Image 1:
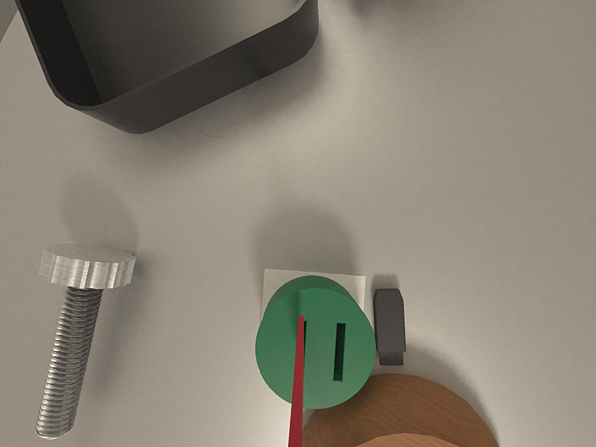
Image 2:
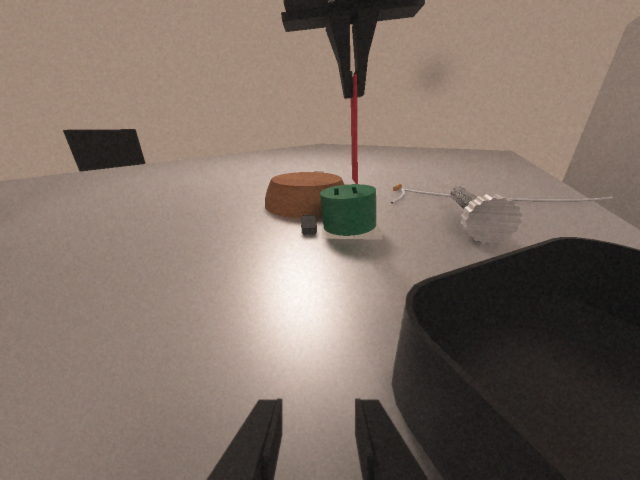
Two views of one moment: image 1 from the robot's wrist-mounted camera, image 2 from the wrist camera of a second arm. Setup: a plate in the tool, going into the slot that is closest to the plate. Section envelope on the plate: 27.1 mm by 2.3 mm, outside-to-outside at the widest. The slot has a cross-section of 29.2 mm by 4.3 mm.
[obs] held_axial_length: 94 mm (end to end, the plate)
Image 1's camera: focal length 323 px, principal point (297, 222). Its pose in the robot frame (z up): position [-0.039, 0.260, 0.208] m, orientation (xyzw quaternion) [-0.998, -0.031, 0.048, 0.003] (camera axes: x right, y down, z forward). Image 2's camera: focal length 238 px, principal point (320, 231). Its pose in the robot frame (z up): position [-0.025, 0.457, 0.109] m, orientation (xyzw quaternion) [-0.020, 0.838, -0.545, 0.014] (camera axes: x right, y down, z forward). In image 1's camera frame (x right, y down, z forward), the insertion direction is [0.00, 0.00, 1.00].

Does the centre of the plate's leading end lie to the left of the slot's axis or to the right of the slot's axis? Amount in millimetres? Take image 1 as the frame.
right, 0.4 mm

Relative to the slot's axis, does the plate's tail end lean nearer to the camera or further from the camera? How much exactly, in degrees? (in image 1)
0°

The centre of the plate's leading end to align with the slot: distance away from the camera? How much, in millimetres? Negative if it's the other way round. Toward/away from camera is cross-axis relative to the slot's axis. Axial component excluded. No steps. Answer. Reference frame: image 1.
6.9

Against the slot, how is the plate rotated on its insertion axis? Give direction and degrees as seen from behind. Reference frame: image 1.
Anticlockwise 4°

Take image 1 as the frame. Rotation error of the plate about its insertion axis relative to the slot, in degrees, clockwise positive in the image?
-4
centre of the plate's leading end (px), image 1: (301, 344)
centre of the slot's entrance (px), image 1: (300, 349)
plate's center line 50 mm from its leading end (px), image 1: (298, 403)
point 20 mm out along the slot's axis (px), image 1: (300, 367)
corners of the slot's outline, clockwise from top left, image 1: (298, 320), (306, 321), (303, 378), (294, 378)
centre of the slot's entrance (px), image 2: (354, 190)
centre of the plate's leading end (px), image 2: (354, 181)
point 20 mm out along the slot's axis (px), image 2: (353, 171)
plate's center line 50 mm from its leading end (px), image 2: (354, 130)
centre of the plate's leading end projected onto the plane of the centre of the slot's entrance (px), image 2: (355, 191)
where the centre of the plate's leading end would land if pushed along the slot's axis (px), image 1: (300, 335)

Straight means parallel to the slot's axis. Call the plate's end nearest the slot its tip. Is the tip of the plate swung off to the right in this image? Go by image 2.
No.

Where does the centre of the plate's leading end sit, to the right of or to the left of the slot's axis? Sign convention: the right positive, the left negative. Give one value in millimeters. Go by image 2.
0.7
